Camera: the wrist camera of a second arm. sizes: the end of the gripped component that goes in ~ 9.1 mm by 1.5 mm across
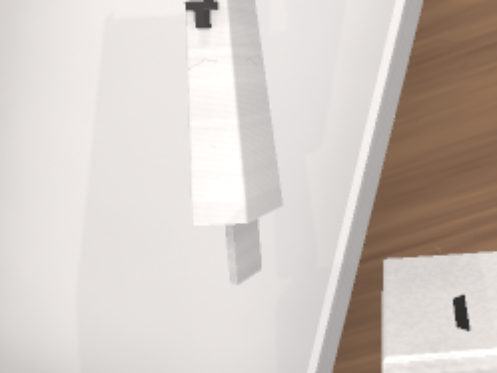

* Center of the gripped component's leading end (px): (245, 277)
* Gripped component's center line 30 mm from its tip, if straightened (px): (217, 72)
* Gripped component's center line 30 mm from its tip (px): (227, 63)
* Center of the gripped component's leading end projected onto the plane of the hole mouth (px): (248, 302)
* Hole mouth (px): (460, 312)
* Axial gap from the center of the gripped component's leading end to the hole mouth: 4.1 mm
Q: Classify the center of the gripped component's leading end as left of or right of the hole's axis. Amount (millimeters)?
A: Left, 29.2 mm
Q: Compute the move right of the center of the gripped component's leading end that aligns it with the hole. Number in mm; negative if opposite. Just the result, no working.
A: 29.2
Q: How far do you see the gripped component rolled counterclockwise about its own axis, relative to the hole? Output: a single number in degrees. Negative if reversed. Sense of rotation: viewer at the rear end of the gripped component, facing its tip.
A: -11
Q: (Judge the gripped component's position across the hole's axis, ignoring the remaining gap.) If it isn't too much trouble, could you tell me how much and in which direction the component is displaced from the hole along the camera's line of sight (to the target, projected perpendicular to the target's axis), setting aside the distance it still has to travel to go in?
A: 9.0 mm away from the camera
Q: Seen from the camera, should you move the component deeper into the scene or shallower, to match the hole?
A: Shallower
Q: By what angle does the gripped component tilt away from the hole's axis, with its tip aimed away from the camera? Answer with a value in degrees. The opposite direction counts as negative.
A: -16
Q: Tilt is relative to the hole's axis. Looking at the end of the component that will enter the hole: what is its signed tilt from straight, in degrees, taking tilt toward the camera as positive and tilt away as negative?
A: 16°
